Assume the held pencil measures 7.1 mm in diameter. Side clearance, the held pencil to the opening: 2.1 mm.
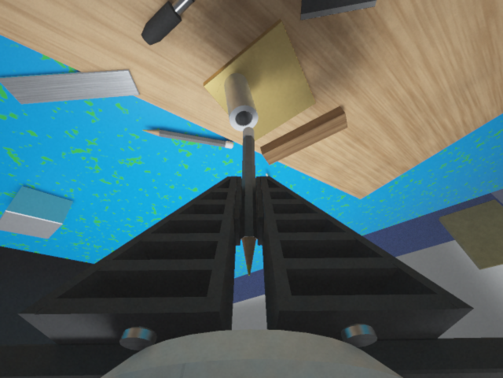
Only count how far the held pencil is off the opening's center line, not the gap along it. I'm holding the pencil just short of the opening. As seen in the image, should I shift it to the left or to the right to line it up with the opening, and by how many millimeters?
To the left, 1.2 mm

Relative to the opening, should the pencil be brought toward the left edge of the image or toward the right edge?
It should be brought toward the left edge.

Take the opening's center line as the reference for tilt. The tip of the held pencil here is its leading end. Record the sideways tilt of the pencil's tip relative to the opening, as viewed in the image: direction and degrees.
Right, 8°

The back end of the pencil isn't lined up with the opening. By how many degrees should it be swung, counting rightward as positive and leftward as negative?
+8°
